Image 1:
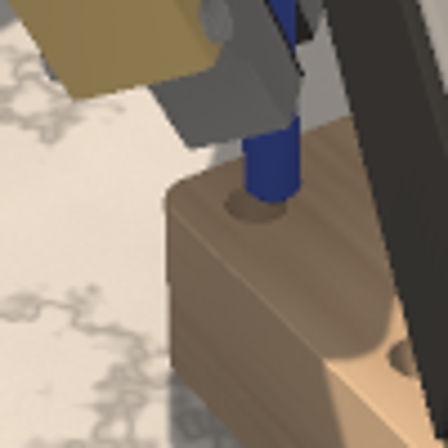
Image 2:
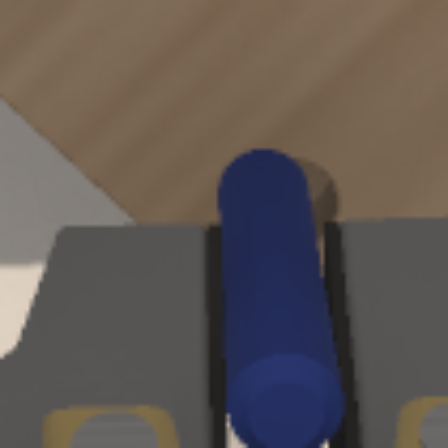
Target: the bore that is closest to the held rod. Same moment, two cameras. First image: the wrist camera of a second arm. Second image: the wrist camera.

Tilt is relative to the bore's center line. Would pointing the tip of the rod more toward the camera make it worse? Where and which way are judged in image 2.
Yes
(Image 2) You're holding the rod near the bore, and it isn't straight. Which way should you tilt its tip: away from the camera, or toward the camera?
away
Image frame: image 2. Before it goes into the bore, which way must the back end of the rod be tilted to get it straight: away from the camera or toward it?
The back end must be tilted 2° toward the camera.
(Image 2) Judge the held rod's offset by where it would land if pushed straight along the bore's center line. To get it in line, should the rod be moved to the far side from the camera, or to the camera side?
To the far side from the camera, 2 mm.
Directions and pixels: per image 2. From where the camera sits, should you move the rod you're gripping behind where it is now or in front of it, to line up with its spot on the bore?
Behind
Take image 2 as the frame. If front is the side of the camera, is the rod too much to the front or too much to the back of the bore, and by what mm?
Too much to the front, 2 mm.
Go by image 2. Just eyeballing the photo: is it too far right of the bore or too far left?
It's too far left.
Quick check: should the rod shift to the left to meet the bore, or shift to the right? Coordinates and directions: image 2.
It should shift to the right.
